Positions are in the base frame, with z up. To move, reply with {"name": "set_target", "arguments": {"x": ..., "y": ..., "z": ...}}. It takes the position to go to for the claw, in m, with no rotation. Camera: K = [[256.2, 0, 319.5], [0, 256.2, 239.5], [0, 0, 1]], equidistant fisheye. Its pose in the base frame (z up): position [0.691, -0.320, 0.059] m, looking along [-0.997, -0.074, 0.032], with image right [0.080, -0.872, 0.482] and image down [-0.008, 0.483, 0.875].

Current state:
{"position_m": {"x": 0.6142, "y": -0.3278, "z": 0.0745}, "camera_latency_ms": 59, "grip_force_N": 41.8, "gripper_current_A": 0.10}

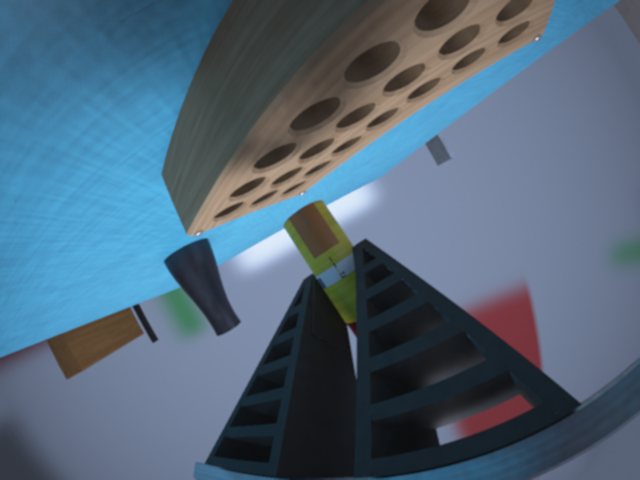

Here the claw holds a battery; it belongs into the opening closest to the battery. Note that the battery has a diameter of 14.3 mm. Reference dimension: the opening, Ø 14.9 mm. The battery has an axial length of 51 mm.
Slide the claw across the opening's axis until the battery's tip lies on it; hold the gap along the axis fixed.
{"name": "set_target", "arguments": {"x": 0.6149, "y": -0.3288, "z": 0.0745}}
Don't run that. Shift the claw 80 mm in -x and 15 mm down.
{"name": "set_target", "arguments": {"x": 0.5342, "y": -0.3278, "z": 0.0595}}
